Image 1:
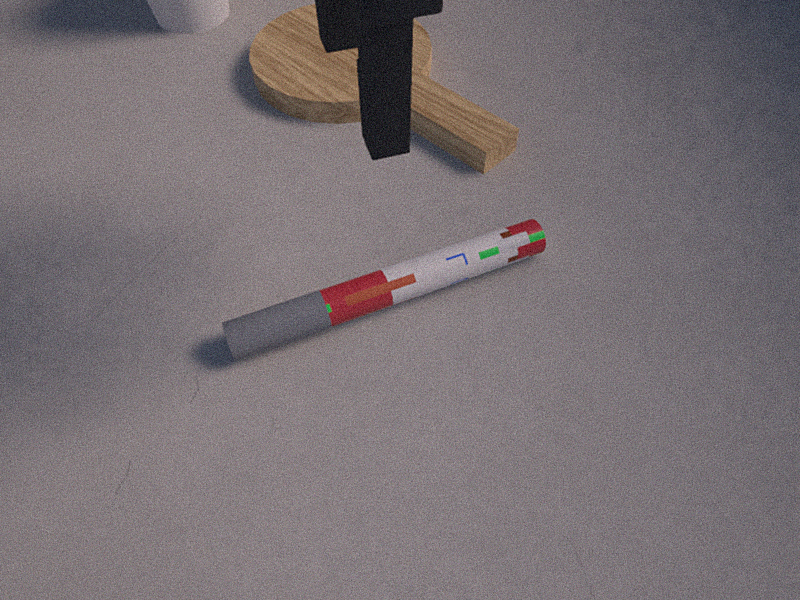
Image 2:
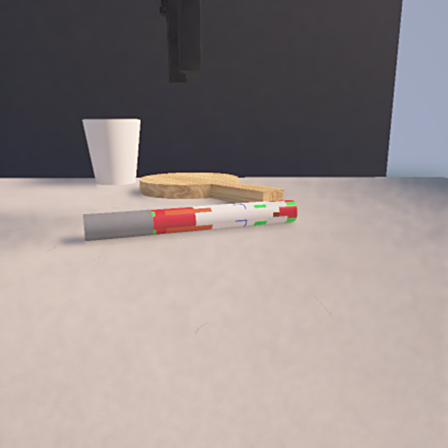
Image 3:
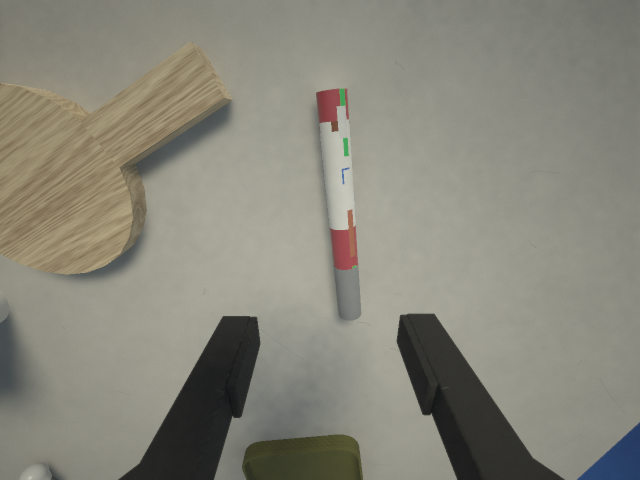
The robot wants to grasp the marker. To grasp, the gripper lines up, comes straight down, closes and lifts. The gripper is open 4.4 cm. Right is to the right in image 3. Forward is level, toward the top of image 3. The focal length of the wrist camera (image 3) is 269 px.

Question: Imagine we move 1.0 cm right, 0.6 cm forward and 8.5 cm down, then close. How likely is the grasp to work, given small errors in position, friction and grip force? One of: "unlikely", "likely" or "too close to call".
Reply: too close to call

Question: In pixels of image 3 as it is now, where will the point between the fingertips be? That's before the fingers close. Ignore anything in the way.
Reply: [340, 221]

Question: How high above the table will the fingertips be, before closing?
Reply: 1.1 cm

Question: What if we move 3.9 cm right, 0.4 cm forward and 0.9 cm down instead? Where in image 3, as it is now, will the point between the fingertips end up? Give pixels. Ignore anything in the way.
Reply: [441, 299]

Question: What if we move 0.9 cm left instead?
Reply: [299, 328]

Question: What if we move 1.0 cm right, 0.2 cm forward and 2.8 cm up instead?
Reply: [380, 410]
